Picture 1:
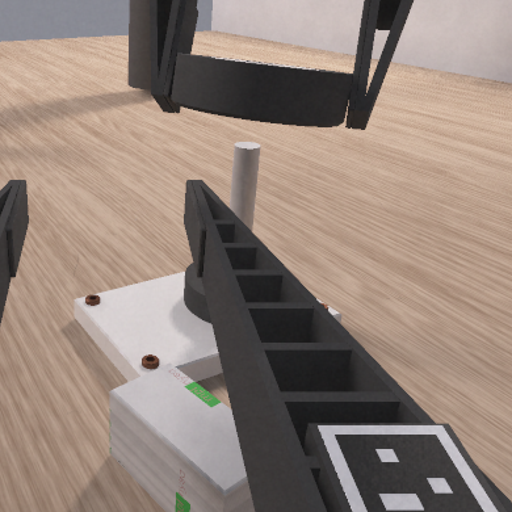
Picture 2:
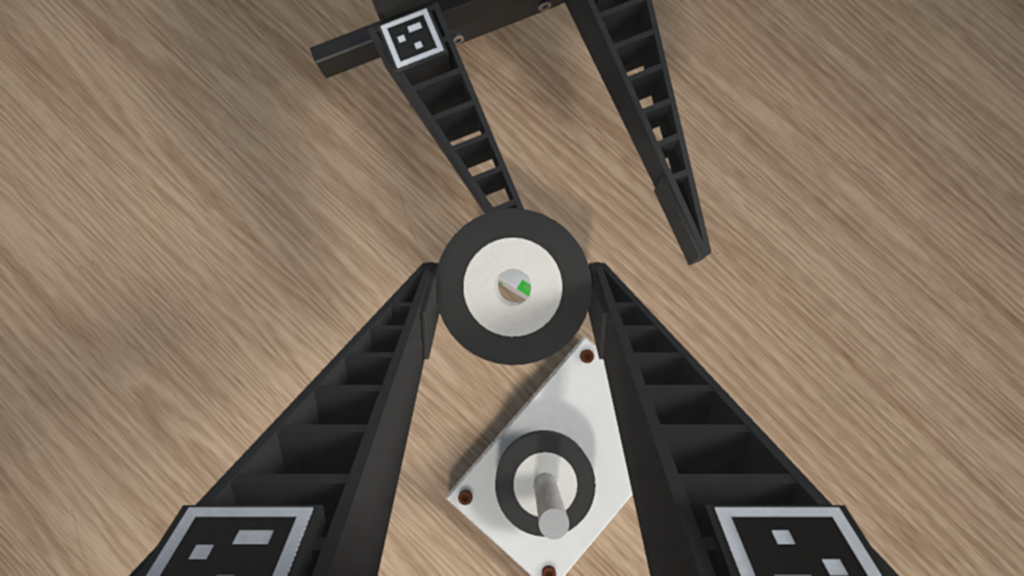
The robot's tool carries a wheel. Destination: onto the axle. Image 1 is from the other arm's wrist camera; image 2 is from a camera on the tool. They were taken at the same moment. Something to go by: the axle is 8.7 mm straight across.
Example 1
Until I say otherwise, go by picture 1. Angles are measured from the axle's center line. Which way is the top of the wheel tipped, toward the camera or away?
away
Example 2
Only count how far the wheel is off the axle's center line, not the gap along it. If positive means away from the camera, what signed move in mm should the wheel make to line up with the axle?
+68 mm
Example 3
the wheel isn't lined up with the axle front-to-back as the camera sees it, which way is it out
forward, toward the camera
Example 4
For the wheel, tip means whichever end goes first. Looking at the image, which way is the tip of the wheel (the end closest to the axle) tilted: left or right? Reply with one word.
left
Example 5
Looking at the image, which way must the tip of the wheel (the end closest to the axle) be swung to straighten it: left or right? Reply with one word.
right
